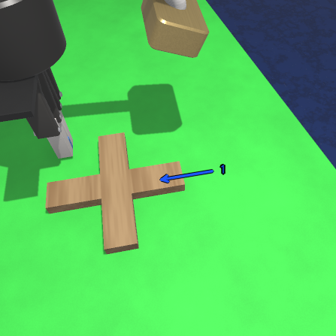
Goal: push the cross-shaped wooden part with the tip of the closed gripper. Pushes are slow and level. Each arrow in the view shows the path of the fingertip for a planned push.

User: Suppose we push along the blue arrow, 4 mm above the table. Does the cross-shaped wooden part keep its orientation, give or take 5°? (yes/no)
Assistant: yes

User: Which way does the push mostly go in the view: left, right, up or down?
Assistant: left

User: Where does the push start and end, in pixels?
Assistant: From (212, 171) to (161, 179)
